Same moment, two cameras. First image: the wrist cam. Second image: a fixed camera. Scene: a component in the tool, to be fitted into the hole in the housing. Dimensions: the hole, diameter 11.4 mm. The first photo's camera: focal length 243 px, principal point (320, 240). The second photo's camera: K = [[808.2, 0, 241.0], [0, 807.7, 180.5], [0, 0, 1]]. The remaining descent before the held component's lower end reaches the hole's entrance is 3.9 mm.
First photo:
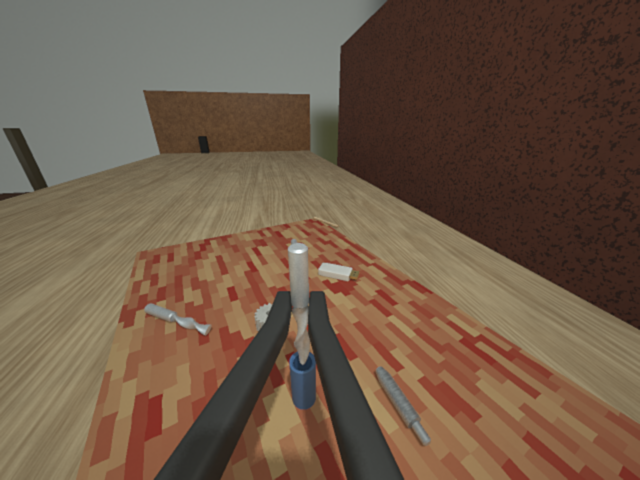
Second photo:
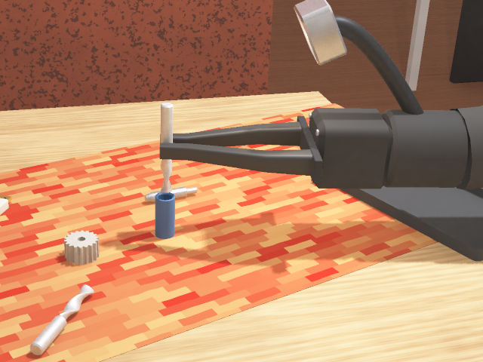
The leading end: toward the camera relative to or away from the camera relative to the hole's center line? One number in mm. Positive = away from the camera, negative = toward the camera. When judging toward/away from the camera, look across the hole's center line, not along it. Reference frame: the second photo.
0.2
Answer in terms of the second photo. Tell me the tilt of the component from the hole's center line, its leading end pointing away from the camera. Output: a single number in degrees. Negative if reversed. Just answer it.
0
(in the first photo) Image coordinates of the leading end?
(302, 357)
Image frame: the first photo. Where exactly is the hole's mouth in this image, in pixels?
(302, 360)
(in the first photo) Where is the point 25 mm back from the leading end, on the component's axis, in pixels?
(301, 325)
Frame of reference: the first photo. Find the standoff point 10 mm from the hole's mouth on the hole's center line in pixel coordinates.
(302, 349)
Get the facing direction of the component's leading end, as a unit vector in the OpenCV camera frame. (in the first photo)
[0.00, 0.90, 0.43]
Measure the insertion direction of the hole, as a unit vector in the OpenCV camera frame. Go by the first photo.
[0.00, 0.90, 0.43]
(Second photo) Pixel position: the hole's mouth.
(165, 196)
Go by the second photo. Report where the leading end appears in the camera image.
(166, 191)
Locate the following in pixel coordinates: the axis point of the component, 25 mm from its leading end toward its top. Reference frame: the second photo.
(166, 162)
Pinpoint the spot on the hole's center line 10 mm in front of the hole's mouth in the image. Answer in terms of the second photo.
(165, 184)
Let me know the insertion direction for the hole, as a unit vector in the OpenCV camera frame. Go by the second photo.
[-0.05, 0.90, 0.44]
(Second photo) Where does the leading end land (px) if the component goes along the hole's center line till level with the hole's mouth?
(166, 195)
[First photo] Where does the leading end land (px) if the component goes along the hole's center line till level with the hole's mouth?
(302, 362)
